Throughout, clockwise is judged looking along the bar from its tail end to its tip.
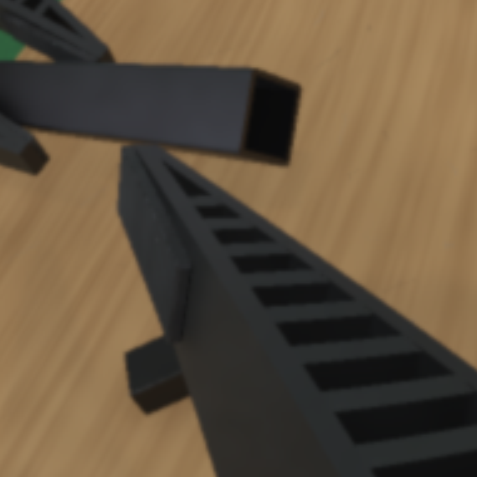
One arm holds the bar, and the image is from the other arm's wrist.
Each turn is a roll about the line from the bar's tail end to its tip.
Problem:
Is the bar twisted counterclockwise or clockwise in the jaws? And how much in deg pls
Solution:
clockwise, 29°
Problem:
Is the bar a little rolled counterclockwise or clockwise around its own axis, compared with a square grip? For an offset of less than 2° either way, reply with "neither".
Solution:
clockwise
